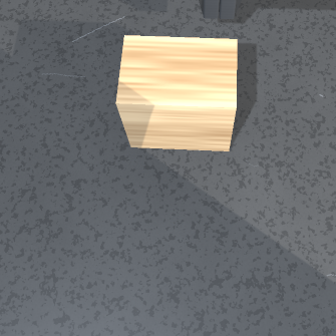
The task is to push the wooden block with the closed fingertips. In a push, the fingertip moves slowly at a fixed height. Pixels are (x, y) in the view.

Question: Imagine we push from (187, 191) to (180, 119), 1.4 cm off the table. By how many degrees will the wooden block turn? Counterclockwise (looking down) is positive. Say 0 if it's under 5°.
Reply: 0
